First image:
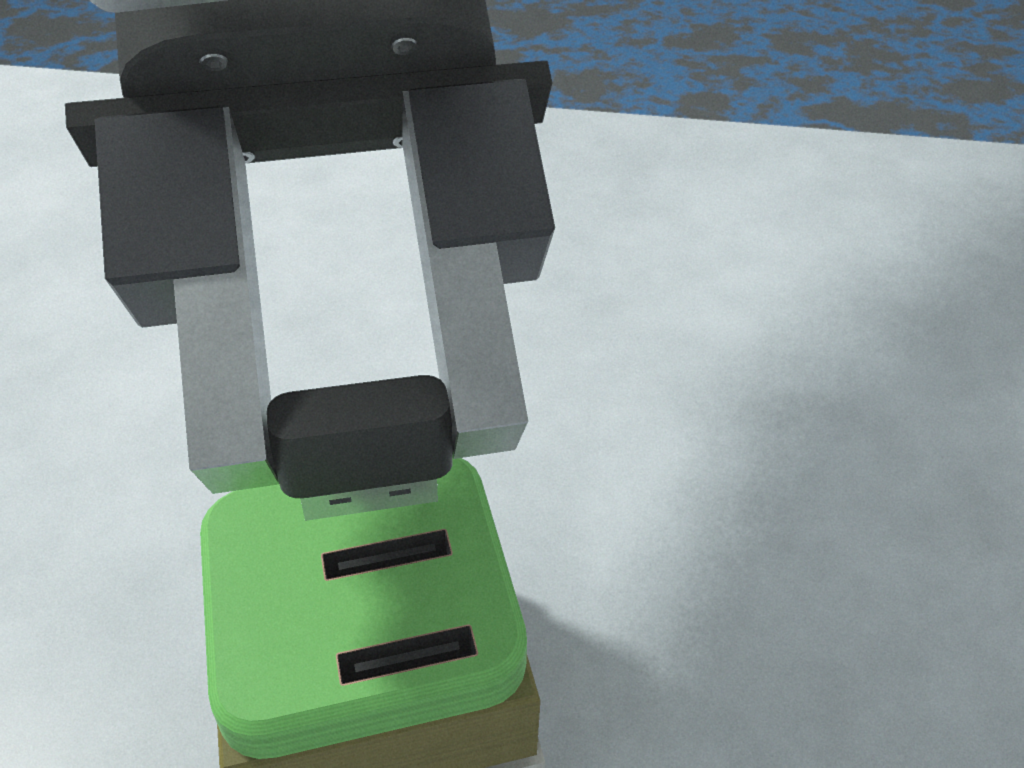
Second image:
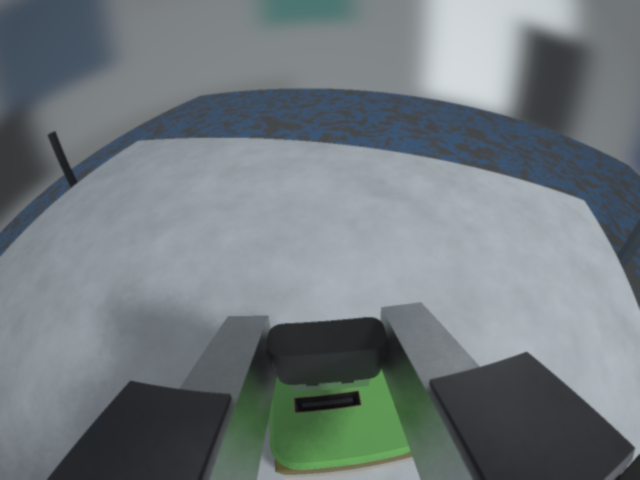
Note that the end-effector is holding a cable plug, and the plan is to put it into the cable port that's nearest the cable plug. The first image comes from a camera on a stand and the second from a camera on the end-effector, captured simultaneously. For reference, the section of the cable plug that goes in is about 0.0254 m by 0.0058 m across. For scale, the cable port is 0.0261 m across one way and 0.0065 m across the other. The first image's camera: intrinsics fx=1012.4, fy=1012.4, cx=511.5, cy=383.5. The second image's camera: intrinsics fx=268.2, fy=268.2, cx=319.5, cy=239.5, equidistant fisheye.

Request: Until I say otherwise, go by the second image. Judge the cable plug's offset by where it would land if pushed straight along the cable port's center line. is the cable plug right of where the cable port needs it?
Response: yes

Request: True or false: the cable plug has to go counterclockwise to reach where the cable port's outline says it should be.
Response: True.

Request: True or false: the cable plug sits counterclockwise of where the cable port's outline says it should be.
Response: False.

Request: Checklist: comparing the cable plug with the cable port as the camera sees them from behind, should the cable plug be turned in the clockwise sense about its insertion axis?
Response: No

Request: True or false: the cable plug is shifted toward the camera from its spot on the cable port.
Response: False

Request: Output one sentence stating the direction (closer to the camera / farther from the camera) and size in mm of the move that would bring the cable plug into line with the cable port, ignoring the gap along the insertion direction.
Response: Move it 1 mm closer to the camera.

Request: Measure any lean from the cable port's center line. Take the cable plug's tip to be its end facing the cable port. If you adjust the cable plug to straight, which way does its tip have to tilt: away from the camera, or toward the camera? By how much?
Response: Away from the camera, 3 degrees

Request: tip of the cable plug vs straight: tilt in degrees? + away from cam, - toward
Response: -3°

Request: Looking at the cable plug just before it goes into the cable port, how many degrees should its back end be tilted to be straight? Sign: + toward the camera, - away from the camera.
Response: +3°
